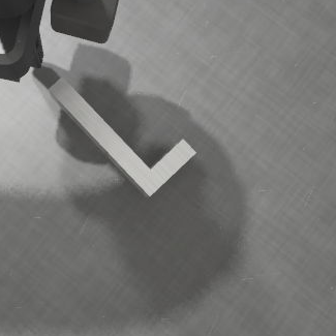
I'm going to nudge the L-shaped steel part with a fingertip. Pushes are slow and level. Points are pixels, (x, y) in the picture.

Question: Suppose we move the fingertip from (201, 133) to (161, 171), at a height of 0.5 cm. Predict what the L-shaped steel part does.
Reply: It slides, and turns clockwise by about 20° (seen from above).
